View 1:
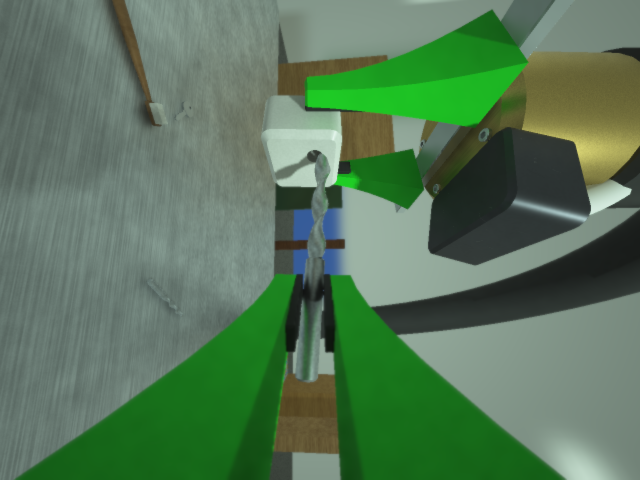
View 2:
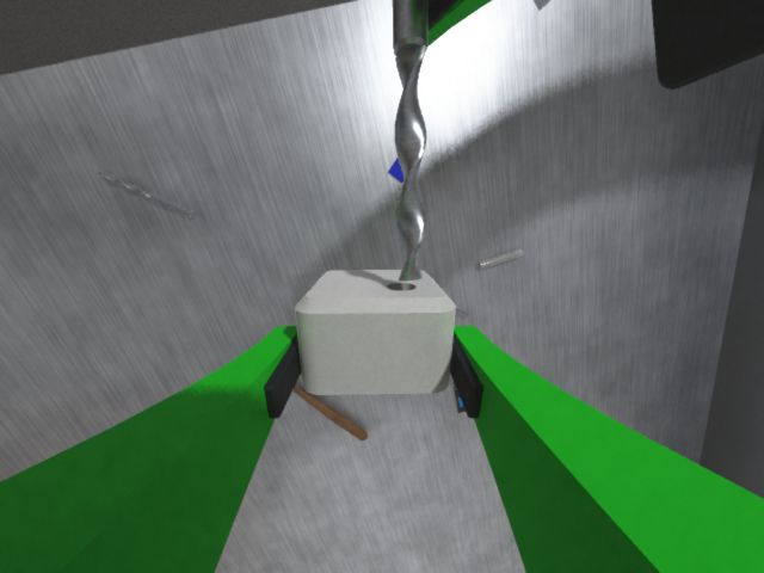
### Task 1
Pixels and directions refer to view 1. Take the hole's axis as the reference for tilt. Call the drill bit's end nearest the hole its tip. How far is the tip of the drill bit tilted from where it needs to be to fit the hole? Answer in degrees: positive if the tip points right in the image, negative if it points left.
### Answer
+3.9°

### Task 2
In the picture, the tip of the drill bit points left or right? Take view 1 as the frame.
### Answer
right

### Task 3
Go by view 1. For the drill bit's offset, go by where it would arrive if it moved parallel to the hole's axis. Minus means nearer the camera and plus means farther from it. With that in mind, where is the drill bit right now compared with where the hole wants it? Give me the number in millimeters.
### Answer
-2 mm

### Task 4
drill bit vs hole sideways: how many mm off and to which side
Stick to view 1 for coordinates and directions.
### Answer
3 mm, right

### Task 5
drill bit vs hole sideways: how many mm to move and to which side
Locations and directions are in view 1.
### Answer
3 mm, left
